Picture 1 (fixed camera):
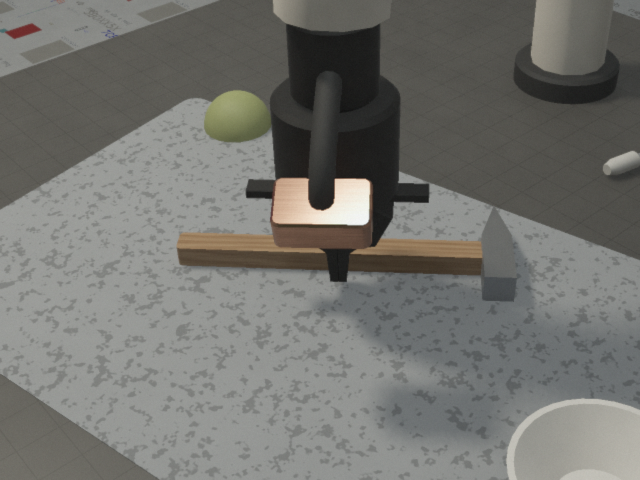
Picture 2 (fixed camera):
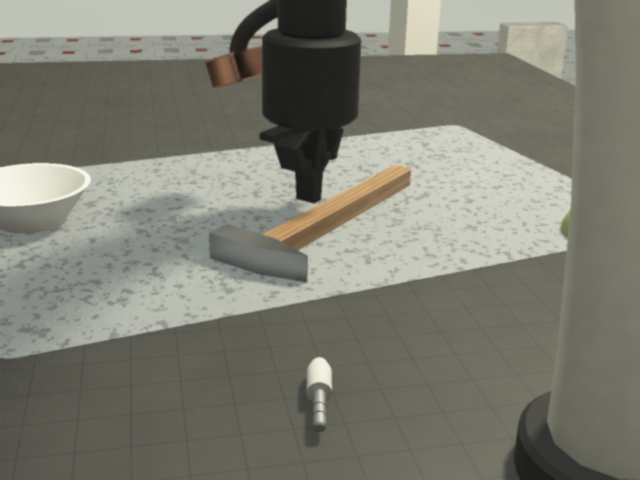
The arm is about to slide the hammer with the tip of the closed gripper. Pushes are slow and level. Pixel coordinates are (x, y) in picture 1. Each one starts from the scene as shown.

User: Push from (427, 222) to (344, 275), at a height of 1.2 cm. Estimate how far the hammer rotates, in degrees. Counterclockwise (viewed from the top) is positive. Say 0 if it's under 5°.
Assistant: 27

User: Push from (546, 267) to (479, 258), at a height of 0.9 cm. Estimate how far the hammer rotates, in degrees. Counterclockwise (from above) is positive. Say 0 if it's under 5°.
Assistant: 0

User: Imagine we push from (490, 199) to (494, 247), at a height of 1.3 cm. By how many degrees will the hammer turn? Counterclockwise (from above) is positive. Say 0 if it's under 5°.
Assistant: -19

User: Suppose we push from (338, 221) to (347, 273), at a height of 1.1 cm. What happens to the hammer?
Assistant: It slides, and turns counterclockwise by about 25° (seen from above).

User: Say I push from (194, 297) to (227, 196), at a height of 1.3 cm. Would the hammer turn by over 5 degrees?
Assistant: Yes.

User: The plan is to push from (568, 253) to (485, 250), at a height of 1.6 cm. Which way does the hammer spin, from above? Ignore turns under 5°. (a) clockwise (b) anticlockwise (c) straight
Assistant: c

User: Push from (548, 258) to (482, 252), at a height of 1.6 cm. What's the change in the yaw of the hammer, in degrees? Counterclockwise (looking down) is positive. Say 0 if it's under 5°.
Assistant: 0

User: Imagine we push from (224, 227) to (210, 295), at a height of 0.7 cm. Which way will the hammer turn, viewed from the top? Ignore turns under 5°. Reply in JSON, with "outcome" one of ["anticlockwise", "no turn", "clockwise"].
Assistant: {"outcome": "anticlockwise"}

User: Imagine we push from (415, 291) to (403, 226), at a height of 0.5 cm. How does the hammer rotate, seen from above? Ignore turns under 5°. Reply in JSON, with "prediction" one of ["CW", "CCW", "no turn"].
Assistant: {"prediction": "CW"}

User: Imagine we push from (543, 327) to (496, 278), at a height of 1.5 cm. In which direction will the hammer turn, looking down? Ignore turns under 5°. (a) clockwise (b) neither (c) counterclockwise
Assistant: b
